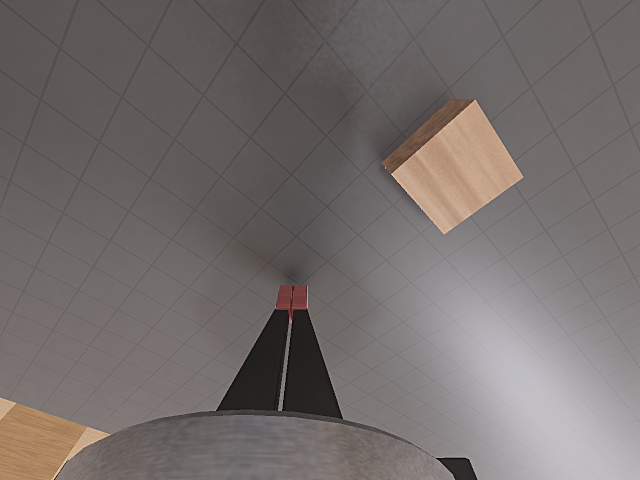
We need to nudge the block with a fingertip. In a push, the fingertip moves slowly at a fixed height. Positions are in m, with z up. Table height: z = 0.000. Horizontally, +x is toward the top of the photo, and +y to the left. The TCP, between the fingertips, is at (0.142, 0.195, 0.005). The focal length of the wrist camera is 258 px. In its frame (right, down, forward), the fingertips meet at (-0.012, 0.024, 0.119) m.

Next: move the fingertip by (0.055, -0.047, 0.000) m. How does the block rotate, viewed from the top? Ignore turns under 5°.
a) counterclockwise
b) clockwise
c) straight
b

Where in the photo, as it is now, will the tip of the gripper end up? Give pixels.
(418, 172)

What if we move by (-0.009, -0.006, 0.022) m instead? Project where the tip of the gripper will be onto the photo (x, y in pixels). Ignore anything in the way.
(305, 347)

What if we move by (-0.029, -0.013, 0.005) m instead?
(322, 343)

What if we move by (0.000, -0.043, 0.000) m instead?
(386, 291)
